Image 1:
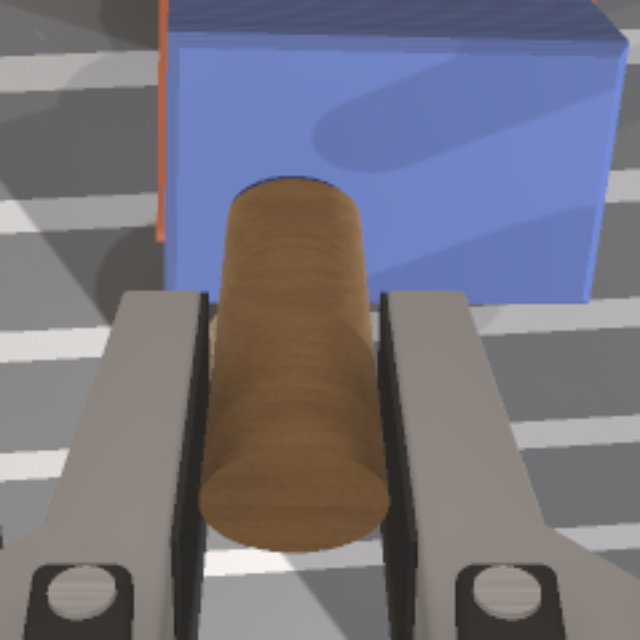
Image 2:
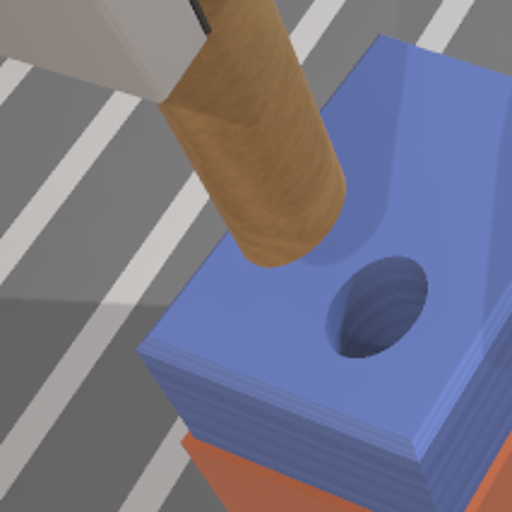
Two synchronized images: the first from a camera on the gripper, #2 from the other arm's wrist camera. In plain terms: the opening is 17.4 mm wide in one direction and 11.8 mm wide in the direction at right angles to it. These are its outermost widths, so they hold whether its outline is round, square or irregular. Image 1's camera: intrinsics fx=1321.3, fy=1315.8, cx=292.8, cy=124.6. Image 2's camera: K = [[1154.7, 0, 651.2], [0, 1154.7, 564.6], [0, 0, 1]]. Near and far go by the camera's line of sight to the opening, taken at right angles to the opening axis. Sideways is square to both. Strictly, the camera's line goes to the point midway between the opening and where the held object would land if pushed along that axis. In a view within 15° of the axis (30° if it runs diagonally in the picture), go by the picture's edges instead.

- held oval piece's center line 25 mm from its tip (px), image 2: [211, 43]
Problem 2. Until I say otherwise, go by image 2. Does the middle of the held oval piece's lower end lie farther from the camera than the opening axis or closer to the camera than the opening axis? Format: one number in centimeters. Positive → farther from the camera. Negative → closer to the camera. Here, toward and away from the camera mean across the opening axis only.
0.4
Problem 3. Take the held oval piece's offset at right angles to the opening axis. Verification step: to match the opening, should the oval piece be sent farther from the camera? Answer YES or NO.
NO
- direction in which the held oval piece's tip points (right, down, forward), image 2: [0.03, 0.37, 0.93]
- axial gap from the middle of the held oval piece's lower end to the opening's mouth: 1.6 cm
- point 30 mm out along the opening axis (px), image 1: [308, 324]
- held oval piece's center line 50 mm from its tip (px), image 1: [294, 461]
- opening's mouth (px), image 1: [291, 212]
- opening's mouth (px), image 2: [376, 306]
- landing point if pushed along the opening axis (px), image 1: [285, 167]
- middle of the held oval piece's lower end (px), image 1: [293, 219]
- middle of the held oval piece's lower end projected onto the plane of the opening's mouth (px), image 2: [326, 294]
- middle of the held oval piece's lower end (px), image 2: [292, 209]
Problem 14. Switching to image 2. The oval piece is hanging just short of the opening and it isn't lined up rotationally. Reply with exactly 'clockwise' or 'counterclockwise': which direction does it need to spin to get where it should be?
clockwise
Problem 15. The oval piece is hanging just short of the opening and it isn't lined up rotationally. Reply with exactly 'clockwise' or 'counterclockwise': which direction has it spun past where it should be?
counterclockwise
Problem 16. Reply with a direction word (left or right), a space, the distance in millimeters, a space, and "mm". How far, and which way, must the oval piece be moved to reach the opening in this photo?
right 6 mm
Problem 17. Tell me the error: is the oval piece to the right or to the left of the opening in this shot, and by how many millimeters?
To the left, 6 millimeters
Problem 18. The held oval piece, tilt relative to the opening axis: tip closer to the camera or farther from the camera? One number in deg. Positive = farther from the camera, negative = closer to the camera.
3
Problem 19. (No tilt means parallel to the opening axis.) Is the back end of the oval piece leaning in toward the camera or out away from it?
toward
